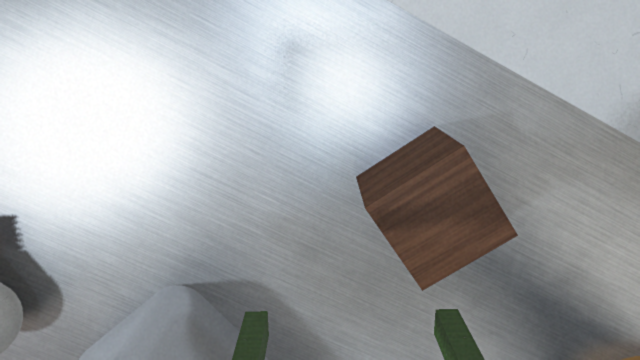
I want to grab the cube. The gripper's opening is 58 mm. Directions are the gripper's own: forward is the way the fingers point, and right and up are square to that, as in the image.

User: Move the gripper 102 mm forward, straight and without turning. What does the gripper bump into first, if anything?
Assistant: The cube
